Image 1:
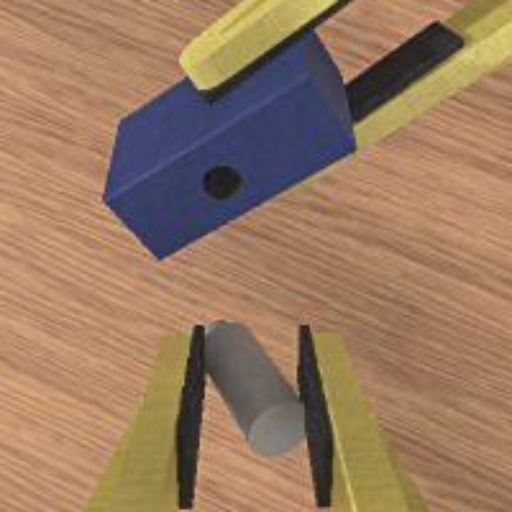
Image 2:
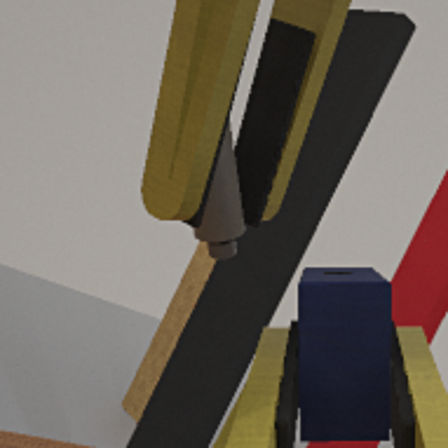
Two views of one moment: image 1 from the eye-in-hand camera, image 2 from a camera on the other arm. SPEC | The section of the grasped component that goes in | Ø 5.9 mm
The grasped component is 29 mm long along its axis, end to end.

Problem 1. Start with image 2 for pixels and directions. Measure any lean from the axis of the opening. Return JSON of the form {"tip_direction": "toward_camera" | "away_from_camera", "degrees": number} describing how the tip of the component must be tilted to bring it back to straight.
{"tip_direction": "toward_camera", "degrees": 23}
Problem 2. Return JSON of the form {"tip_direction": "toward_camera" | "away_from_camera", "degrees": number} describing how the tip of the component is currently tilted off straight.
{"tip_direction": "away_from_camera", "degrees": 23}
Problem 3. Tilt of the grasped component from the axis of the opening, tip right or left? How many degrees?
5° right
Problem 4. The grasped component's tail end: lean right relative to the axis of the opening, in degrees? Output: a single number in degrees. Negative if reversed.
-5
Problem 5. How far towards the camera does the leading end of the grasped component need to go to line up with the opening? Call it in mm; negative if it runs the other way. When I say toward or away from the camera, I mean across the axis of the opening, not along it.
19.6
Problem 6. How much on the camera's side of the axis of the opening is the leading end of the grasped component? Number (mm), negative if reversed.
-19.6
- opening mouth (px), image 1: (222, 183)
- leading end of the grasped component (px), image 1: (217, 333)
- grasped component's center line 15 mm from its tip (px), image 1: (246, 378)
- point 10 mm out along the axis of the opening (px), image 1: (221, 219)
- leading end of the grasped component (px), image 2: (222, 253)
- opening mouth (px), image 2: (338, 273)
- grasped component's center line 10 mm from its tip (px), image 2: (216, 210)
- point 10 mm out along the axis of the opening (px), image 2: (338, 220)
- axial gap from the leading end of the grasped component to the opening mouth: 3.1 mm
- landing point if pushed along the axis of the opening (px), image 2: (223, 268)
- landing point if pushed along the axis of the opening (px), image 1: (217, 321)
